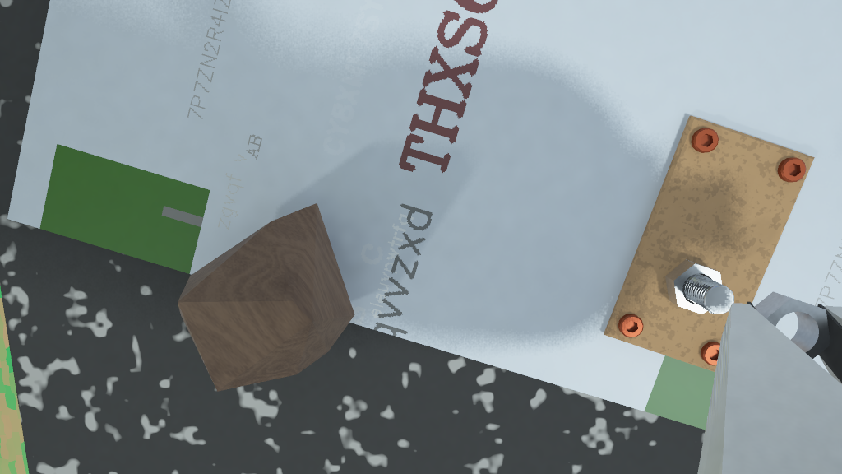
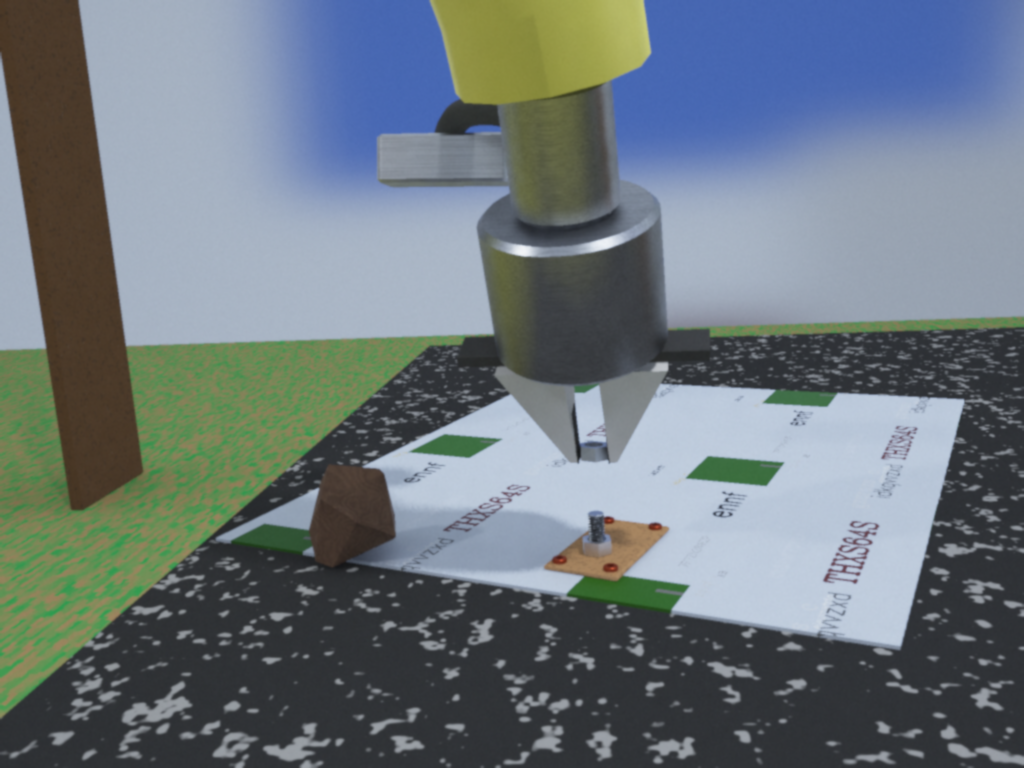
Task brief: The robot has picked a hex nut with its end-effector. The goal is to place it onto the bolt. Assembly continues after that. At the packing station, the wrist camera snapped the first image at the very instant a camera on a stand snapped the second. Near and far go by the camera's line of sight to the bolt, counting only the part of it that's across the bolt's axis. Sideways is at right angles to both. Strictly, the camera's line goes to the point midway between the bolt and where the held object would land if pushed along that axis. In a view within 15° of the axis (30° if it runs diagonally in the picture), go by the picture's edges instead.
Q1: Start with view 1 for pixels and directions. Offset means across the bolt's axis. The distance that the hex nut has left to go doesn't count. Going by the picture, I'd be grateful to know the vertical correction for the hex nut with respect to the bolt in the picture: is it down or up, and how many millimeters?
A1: Down, 1 mm

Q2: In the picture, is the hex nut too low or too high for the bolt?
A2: It's too high in the picture.
